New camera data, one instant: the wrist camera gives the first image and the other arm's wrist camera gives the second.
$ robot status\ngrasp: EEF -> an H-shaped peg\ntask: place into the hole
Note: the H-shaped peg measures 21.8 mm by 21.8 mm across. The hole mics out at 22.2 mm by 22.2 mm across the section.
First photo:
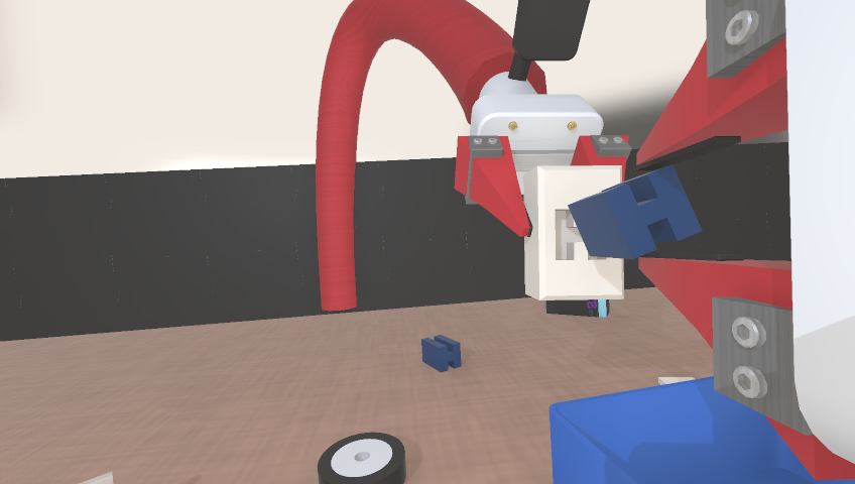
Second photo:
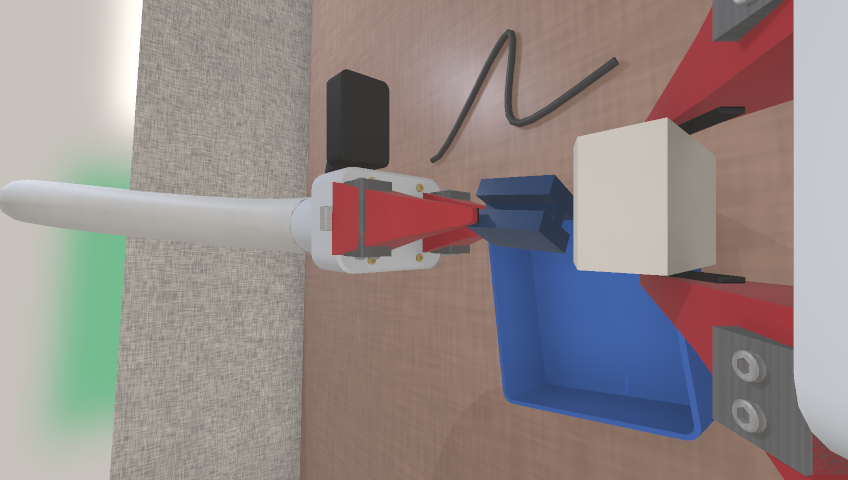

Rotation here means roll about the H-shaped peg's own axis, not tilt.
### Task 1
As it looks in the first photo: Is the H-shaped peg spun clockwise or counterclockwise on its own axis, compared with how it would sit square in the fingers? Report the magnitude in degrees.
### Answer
counterclockwise, 22.2 degrees
